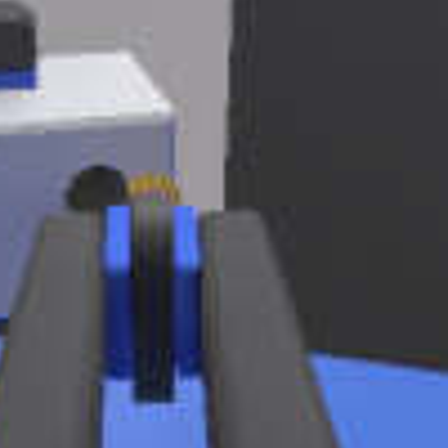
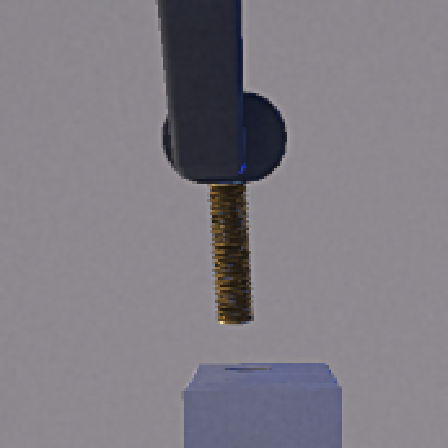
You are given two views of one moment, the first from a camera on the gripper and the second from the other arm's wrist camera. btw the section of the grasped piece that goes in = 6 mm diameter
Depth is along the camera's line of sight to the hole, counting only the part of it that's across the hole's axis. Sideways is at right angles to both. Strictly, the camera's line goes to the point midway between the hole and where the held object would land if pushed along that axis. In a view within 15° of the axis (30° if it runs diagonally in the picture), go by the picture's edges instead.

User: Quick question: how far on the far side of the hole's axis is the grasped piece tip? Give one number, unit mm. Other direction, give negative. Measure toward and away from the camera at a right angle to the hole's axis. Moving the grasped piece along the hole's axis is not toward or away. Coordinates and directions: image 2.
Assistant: 4
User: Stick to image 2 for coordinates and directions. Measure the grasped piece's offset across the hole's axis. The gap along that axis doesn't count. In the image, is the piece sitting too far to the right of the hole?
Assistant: No
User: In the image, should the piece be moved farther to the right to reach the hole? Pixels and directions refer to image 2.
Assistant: Yes
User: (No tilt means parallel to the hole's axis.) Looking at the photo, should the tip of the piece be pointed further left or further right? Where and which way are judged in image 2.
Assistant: It should be pointed further left.
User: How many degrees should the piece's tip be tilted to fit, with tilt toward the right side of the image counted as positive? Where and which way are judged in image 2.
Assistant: -2°
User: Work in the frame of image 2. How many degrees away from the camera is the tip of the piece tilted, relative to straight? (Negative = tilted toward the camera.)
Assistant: 12°
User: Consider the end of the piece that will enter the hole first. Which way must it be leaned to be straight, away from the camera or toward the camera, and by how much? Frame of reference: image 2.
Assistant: Toward the camera, 12°
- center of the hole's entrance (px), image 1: (98, 197)
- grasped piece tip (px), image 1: (151, 199)
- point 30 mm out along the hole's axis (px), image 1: (161, 308)
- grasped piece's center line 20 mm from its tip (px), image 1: (152, 268)
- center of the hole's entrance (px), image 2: (247, 368)
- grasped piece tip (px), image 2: (235, 320)
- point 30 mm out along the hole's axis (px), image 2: (244, 167)
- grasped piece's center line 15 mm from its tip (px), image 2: (229, 224)
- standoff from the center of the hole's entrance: 7 mm
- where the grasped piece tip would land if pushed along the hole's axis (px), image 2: (235, 365)
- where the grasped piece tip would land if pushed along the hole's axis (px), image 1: (137, 177)
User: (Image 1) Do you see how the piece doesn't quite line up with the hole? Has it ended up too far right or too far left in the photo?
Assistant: It's ended up too far right.
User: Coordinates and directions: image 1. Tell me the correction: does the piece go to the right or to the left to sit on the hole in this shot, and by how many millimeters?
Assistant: To the left, 5 millimeters
